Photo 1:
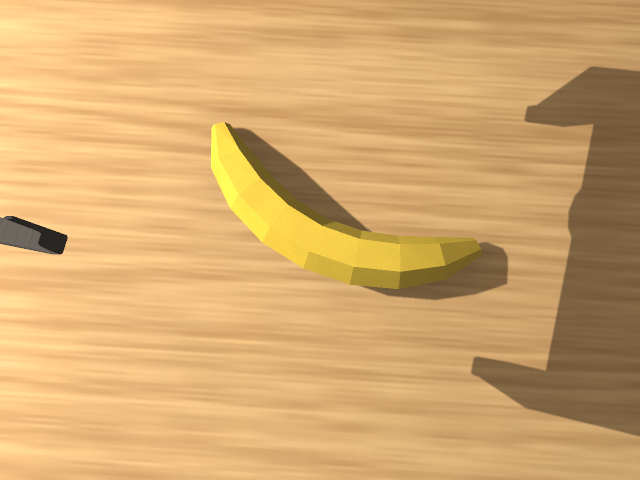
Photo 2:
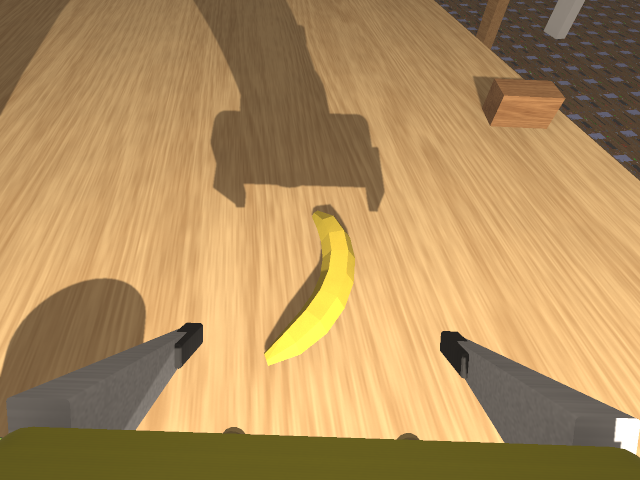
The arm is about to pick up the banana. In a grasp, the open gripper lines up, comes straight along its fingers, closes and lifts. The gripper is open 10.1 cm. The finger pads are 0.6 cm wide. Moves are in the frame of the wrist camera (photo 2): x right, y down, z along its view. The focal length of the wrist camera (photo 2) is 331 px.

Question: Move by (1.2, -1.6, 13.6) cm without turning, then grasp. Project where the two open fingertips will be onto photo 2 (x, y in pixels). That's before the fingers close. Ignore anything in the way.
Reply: (275, 268) and (395, 272)

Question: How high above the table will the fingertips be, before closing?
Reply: 1.0 cm

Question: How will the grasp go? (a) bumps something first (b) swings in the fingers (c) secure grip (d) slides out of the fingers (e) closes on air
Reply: c

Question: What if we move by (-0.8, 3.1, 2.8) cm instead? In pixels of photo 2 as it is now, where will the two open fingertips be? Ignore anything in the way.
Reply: (206, 379) and (404, 386)

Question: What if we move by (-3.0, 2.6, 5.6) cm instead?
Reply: (185, 349) and (355, 355)
